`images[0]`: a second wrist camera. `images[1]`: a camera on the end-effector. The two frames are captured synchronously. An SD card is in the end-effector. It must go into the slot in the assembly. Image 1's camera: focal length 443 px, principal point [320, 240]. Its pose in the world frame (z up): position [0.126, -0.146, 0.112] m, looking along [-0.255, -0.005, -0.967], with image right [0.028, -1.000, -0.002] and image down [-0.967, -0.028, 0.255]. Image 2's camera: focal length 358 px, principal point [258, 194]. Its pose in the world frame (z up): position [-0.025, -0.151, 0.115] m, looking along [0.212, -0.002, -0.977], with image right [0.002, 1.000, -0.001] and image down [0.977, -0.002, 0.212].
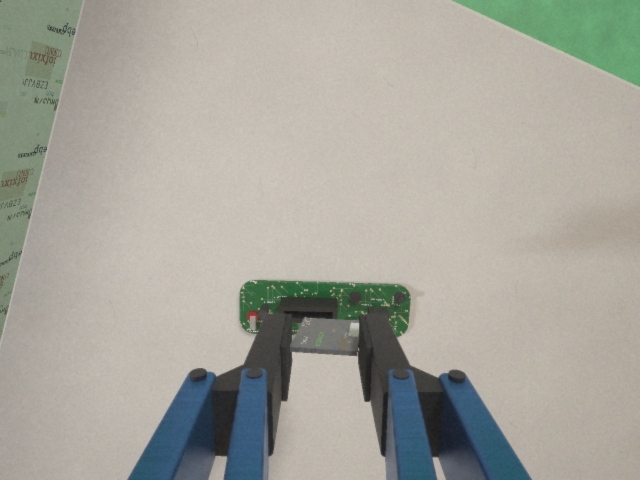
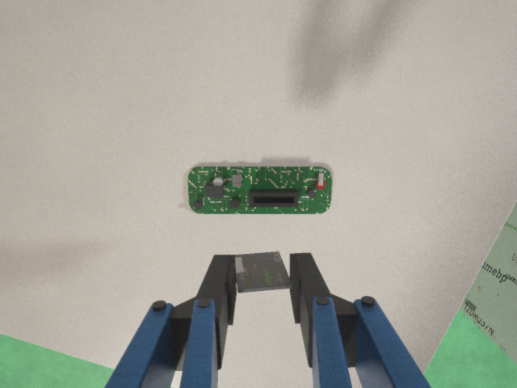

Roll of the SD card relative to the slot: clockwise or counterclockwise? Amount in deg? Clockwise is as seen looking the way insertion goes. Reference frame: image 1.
1° counterclockwise
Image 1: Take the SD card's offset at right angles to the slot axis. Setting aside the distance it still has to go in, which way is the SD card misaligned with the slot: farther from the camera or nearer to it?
Nearer
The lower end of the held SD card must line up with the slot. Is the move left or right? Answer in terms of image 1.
left
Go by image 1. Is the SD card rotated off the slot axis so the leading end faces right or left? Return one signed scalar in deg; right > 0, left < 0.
7
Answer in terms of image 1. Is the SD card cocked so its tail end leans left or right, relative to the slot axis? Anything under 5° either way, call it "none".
left
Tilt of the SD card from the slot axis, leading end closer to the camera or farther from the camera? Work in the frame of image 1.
farther
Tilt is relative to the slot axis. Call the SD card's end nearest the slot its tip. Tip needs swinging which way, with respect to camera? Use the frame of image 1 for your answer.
Toward the camera.
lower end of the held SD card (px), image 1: [332, 321]
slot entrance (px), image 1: [308, 315]
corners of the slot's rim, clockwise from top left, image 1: [284, 310], [332, 312], [332, 319], [283, 318]
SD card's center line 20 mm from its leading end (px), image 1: [327, 338]
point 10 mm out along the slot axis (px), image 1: [307, 323]
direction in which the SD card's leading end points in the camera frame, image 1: [0.13, -0.15, 0.98]
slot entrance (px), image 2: [273, 200]
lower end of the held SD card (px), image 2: [256, 254]
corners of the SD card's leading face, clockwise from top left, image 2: [233, 254], [278, 251], [278, 254], [233, 258]
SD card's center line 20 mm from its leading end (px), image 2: [261, 274]
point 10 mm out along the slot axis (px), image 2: [274, 203]
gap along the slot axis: 46.1 mm
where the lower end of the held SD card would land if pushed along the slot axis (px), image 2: [256, 227]
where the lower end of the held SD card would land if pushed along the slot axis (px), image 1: [330, 283]
